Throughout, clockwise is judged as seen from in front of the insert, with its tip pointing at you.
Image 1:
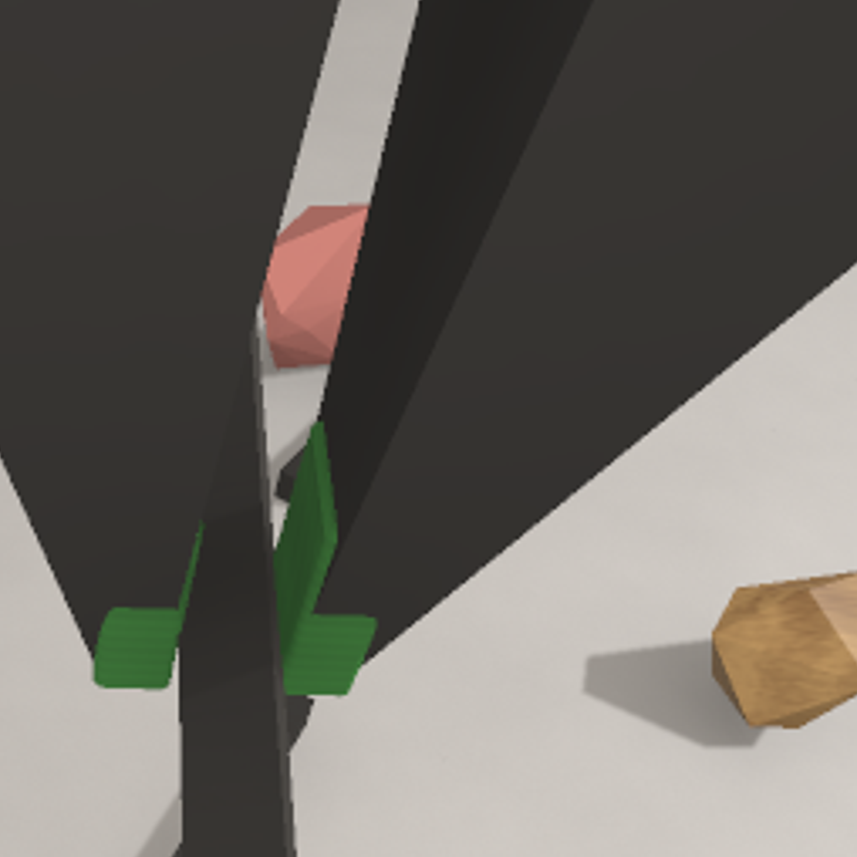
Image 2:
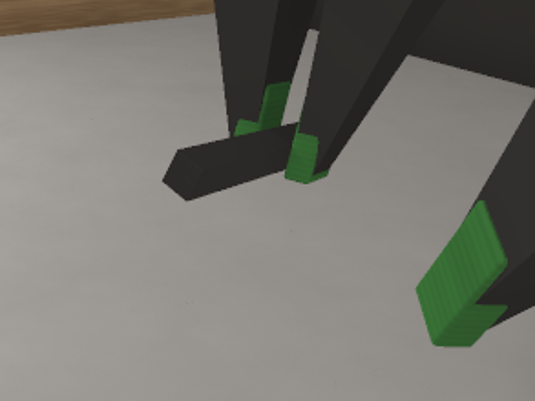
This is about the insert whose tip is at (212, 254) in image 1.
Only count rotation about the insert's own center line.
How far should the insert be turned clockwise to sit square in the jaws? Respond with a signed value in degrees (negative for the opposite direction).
-20
